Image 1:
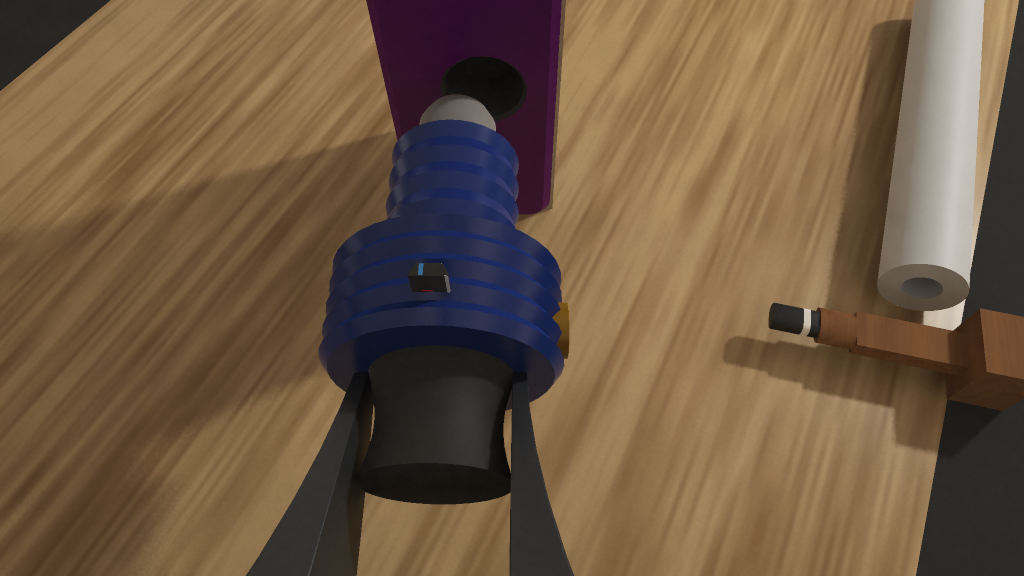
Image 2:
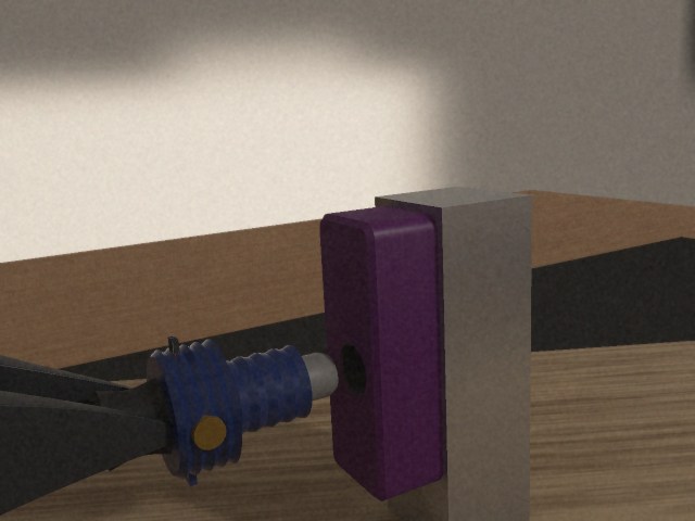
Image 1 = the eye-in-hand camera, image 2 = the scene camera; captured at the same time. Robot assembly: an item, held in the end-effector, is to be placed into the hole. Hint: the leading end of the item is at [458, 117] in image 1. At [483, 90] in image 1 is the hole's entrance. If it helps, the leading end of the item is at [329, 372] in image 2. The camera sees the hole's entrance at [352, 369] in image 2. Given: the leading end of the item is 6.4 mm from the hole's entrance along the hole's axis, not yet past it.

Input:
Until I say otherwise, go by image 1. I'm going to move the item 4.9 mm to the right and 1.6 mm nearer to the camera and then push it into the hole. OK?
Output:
Yes. It's already straight, so go ahead.
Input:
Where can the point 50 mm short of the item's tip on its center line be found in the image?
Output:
[445, 333]
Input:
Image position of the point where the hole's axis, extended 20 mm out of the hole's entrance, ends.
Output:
[480, 164]
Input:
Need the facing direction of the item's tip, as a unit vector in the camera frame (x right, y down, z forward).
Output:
[0.00, -0.86, 0.51]
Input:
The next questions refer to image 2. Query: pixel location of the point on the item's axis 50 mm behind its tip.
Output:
[187, 409]
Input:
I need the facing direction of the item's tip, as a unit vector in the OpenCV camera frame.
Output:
[0.87, -0.15, 0.47]
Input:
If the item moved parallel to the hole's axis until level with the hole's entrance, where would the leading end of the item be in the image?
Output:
[345, 368]
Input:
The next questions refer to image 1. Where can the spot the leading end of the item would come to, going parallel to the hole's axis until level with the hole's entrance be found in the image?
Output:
[460, 94]
